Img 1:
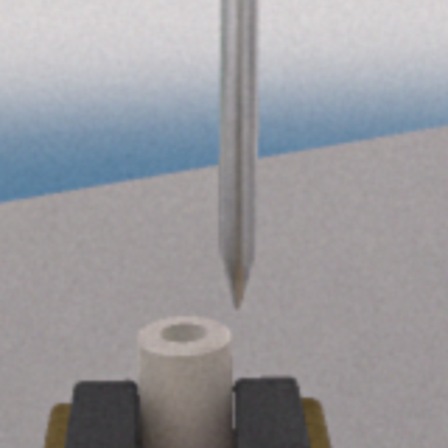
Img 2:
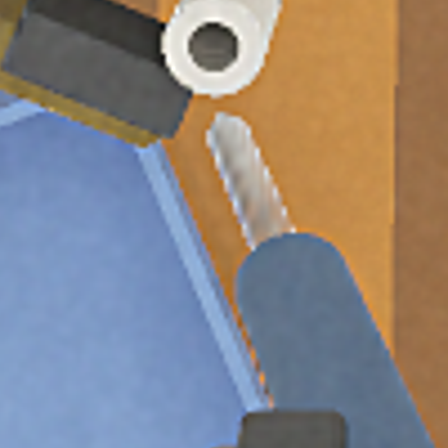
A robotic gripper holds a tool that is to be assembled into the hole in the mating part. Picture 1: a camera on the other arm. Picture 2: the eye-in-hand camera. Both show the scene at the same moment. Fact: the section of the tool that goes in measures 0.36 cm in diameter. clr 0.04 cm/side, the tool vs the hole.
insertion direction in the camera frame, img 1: [0.02, 0.94, 0.34]
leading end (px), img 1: [237, 308]

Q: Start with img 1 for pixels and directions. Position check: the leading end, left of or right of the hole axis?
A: right

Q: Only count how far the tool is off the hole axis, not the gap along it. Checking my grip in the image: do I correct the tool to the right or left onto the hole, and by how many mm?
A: Left, 5.0 mm

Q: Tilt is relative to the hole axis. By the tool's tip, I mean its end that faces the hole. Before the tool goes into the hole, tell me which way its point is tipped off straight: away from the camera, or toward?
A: Toward

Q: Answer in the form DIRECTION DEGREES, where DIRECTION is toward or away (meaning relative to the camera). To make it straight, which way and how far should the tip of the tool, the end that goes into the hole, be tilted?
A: away 14
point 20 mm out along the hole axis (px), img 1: [177, 120]
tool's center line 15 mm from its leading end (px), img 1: [238, 145]
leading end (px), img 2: [220, 115]

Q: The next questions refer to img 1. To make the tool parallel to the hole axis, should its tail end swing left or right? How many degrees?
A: 2° left

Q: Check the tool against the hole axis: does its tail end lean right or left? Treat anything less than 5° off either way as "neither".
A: neither
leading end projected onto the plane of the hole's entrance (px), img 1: [237, 319]
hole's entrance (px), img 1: [183, 332]
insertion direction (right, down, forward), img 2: [-0.06, -0.25, 0.97]
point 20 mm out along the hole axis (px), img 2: [193, 95]
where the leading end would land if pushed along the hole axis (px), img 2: [221, 112]

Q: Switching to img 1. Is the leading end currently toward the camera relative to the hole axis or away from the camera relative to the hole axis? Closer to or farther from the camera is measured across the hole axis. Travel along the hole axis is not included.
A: away

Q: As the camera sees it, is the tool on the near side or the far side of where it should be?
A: the far side
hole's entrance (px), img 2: [213, 47]
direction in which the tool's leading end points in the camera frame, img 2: [-0.27, -0.37, 0.89]

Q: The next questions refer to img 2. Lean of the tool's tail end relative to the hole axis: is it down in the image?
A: yes

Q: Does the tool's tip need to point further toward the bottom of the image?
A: Yes
